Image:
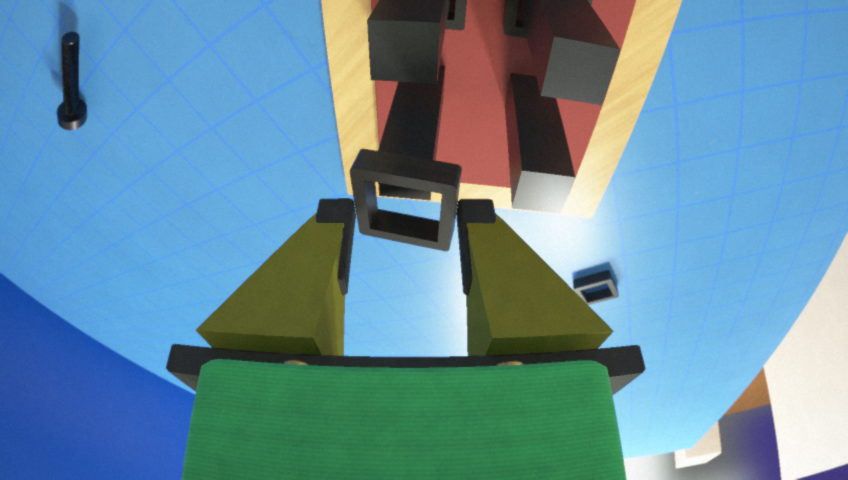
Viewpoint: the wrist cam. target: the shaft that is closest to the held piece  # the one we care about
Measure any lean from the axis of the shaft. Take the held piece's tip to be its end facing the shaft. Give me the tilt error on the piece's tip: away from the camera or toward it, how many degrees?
Toward the camera, 2°
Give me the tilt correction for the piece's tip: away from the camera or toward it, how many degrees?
Away from the camera, 2°
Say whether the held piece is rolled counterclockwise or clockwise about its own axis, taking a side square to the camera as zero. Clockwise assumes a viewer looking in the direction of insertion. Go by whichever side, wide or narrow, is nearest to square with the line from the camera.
Counterclockwise
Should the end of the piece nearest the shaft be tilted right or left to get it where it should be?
left
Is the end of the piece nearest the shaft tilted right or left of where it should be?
right
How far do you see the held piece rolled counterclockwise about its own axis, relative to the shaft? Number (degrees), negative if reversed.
0
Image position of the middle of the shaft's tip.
[404, 179]
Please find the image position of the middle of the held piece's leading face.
[410, 191]
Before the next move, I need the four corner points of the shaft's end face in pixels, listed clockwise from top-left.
[376, 157], [432, 161], [430, 200], [379, 196]
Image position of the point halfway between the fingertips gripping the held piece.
[406, 207]
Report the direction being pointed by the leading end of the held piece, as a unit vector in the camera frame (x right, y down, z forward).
[0.23, -0.78, 0.58]
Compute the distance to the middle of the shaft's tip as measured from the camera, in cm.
11.0 cm
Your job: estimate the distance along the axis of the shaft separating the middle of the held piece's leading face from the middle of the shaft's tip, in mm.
4 mm
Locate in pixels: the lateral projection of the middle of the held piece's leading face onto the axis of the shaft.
[402, 190]
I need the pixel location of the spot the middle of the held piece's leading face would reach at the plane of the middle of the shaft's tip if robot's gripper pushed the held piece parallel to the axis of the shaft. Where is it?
[412, 180]
